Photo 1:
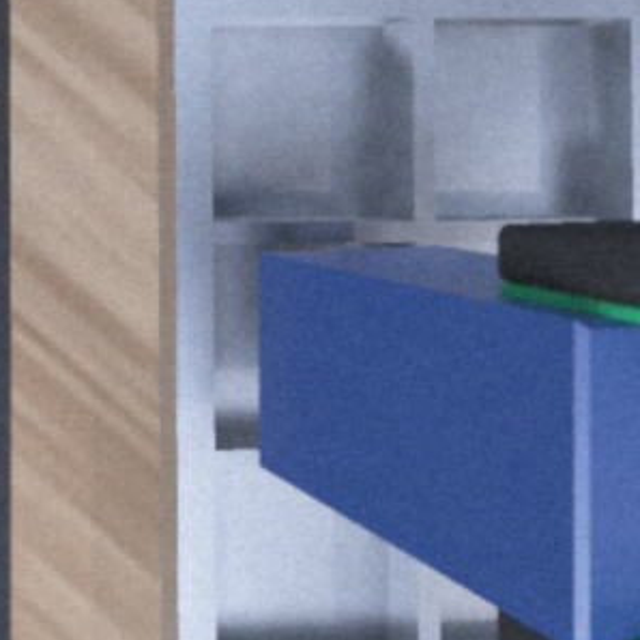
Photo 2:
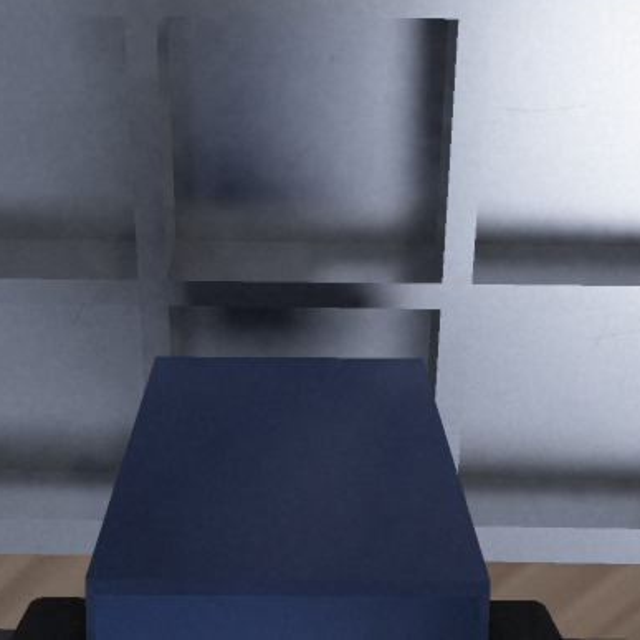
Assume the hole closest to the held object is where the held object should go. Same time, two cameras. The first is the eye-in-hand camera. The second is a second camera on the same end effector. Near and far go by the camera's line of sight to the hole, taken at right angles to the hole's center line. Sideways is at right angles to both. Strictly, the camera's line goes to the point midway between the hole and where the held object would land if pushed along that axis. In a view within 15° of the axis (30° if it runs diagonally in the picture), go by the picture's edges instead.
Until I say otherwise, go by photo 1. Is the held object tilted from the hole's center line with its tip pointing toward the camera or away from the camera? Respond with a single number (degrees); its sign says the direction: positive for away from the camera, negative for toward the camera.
-13
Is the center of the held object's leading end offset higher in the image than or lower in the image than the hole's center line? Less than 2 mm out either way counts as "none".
none
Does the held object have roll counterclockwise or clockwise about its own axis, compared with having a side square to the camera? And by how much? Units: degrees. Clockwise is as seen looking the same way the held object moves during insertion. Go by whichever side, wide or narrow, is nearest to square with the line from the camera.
counterclockwise, 19 degrees
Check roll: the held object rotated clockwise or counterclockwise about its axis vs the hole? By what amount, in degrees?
0 degrees
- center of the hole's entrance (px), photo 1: [315, 346]
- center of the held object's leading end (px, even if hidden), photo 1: [347, 351]
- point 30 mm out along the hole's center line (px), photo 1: [422, 402]
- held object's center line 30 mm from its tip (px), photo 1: [540, 416]
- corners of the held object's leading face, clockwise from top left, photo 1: [261, 257], [428, 250], [428, 440], [261, 458]
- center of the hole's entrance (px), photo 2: [303, 420]
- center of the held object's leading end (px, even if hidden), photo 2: [288, 478]
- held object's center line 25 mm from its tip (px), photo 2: [287, 602]
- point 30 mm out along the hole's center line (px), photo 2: [300, 616]
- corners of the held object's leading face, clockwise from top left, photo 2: [163, 361], [414, 362], [408, 592], [167, 590]
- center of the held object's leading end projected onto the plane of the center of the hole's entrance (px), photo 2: [290, 419]
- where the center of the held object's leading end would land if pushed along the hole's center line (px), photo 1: [315, 335]
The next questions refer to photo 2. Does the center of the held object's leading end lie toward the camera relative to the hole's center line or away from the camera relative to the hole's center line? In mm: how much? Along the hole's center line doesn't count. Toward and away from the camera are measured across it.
0 mm
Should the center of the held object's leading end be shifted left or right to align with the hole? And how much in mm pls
right, 1 mm
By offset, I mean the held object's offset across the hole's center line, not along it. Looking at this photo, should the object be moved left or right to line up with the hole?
It should be moved right.
